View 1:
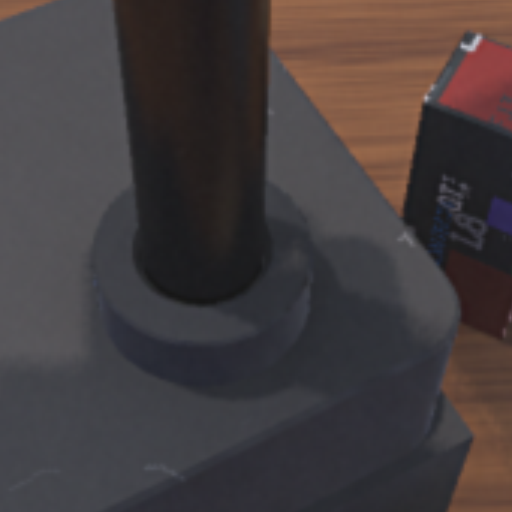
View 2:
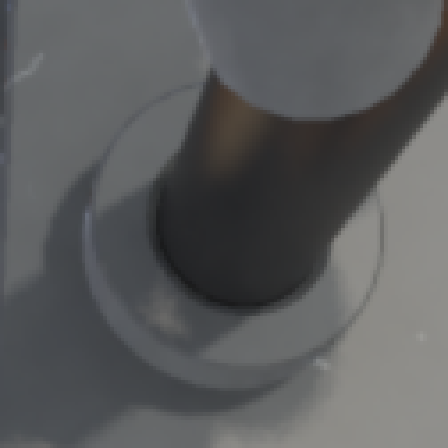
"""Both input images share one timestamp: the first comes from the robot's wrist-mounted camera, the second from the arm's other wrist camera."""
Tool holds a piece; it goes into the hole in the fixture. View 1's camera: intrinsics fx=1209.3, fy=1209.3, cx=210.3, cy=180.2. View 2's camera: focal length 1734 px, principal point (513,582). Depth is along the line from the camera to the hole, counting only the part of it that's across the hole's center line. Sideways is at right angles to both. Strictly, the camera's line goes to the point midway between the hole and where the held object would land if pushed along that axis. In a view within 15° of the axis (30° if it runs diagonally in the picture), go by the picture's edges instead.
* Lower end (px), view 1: (202,246)
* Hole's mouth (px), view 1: (202,247)
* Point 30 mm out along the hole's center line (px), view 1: (195,66)
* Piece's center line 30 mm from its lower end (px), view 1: (194,65)
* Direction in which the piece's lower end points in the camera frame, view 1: [0.02, 0.60, 0.80]
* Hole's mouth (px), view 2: (241,223)
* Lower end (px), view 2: (242,223)
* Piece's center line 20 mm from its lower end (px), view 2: (281,152)
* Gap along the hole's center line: 0.2 mm
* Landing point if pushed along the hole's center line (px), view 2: (241,223)
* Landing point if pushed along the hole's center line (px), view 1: (202,247)

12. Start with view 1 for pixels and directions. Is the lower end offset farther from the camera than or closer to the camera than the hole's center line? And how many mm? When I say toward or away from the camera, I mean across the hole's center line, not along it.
0.0 mm
